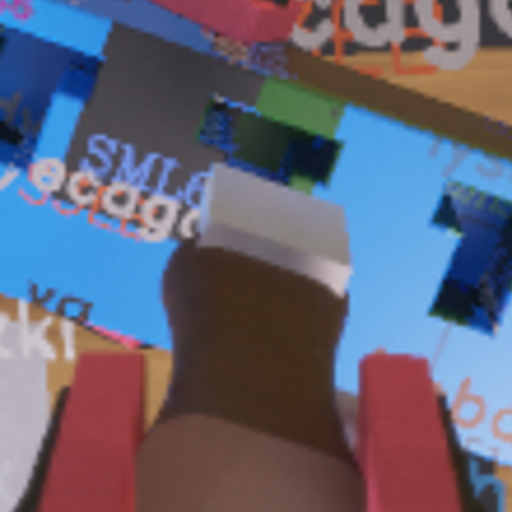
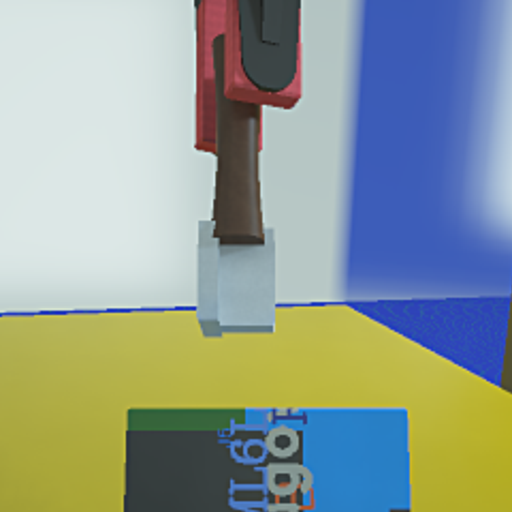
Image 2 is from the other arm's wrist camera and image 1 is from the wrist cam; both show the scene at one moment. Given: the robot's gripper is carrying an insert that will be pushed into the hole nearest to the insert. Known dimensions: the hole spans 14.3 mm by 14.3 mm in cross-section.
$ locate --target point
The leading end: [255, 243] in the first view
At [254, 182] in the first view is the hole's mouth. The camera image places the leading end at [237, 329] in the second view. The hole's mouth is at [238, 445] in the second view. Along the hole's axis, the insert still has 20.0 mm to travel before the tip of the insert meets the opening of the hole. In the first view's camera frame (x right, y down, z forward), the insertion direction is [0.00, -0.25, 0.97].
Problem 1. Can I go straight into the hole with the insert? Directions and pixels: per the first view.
Yes. It's lined up and straight, so slide it straight in.
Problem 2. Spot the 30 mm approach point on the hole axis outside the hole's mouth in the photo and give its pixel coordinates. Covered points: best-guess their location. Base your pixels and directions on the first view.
[252, 284]
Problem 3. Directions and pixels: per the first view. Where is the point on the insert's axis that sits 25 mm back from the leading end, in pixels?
[253, 346]
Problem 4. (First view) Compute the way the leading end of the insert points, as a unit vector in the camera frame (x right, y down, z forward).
[0.00, -0.24, 0.97]
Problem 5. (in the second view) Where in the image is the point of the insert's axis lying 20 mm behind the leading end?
[238, 219]
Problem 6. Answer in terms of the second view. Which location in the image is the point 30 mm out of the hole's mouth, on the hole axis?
[239, 273]
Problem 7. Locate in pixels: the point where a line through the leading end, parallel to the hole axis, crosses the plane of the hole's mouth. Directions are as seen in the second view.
[236, 445]
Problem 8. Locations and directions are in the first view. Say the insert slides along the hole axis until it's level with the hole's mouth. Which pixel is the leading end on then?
[256, 180]
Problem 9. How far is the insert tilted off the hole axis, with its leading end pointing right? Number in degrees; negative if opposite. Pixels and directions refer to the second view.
0
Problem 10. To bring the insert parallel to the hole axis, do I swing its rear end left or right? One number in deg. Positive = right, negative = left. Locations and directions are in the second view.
0
